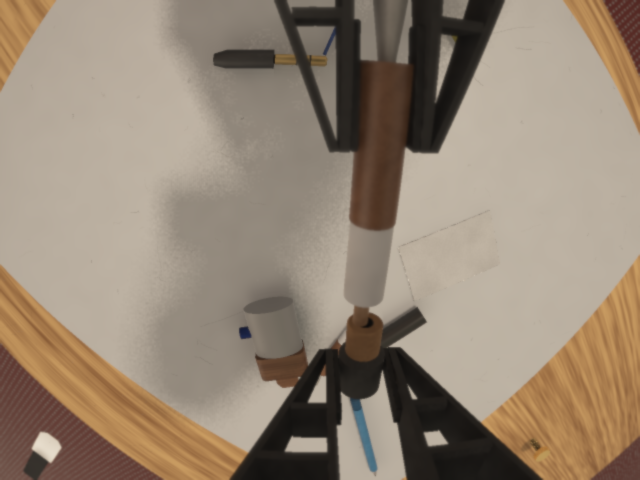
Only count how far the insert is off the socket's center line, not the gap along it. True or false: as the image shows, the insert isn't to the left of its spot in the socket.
False

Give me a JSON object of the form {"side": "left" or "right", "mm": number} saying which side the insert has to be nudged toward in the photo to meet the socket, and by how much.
{"side": "right", "mm": 1}

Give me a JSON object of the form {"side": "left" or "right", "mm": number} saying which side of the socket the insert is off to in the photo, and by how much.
{"side": "left", "mm": 1}

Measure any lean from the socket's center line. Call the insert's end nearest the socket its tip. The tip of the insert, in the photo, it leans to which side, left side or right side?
left
